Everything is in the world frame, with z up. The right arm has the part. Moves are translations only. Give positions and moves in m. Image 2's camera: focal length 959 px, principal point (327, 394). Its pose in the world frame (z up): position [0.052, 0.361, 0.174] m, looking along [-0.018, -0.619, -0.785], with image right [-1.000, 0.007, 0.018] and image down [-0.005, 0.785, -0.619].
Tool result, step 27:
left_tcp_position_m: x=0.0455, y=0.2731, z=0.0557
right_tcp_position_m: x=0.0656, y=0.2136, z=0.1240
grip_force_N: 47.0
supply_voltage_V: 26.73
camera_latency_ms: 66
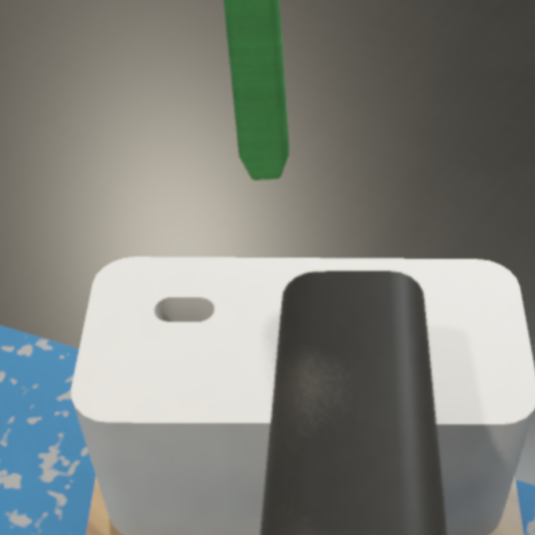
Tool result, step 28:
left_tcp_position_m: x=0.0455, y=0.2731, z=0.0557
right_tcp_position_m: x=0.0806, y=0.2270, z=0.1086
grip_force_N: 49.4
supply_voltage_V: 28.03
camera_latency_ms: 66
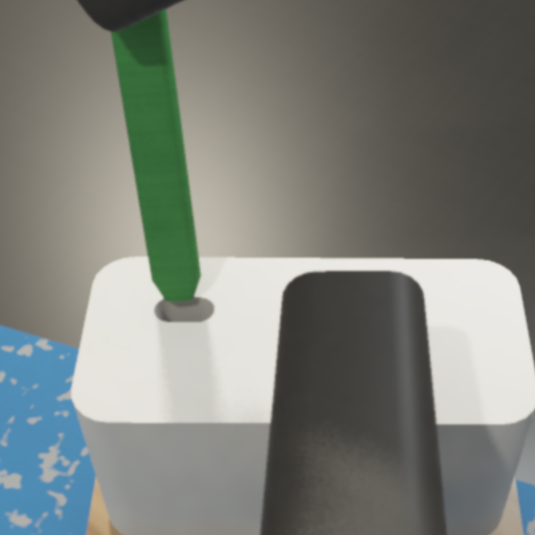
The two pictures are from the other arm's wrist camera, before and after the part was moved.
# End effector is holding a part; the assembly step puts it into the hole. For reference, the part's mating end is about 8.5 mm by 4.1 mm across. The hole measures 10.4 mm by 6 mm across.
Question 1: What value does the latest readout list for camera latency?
66 ms
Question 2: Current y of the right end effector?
0.2270 m
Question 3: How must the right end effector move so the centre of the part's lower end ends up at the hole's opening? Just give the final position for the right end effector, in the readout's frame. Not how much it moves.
x=0.0796, y=0.2292, z=0.1080
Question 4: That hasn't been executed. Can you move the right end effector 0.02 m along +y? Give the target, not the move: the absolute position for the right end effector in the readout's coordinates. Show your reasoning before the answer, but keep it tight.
Now at x=0.0806, y=0.2270, z=0.1086
Move by x=0.0000, y=0.0200, z=0.0000
x: 0.0806 + 0.0000 = 0.0806
y: 0.2270 + 0.0200 = 0.2470
z: 0.1086 + 0.0000 = 0.1086
Final answer: x=0.0806, y=0.2470, z=0.1086
